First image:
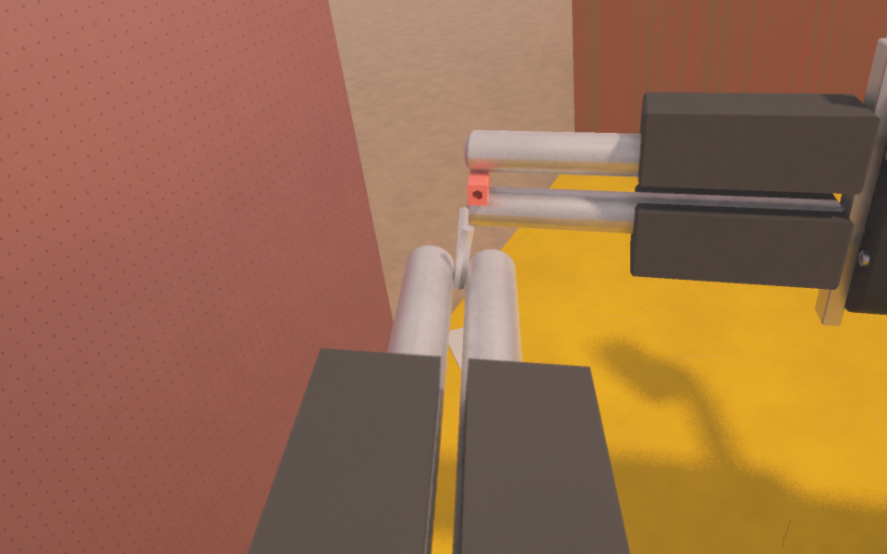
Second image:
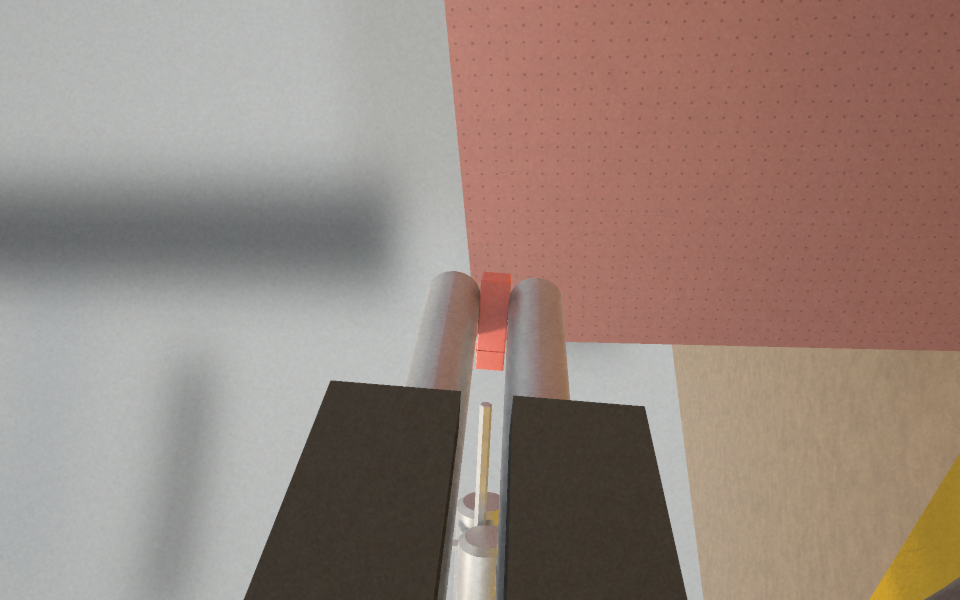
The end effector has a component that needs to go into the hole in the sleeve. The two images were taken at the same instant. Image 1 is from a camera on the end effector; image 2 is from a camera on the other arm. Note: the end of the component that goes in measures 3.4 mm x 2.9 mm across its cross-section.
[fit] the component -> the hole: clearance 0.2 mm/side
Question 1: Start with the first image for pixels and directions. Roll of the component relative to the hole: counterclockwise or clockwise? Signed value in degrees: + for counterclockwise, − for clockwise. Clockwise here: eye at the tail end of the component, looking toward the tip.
-11

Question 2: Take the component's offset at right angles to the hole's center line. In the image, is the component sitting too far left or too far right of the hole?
Left

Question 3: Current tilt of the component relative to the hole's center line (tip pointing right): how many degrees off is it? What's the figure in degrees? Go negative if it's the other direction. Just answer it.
-3

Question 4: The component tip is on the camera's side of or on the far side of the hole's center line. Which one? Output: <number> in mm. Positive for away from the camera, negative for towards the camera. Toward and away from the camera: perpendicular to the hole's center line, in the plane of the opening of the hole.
+0.6
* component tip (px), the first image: [464, 211]
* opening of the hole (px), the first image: [477, 195]
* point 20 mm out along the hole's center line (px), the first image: [473, 218]
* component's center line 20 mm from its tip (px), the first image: [462, 239]
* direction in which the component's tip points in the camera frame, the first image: [0.05, -0.49, 0.87]
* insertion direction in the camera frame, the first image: [0.10, -0.47, 0.88]
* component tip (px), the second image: [485, 404]
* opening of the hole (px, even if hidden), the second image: [489, 363]
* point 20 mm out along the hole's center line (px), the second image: [484, 430]
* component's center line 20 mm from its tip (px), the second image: [482, 468]
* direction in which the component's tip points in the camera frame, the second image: [0.04, -0.95, -0.32]
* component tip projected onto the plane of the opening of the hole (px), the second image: [489, 358]
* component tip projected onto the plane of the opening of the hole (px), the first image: [467, 195]
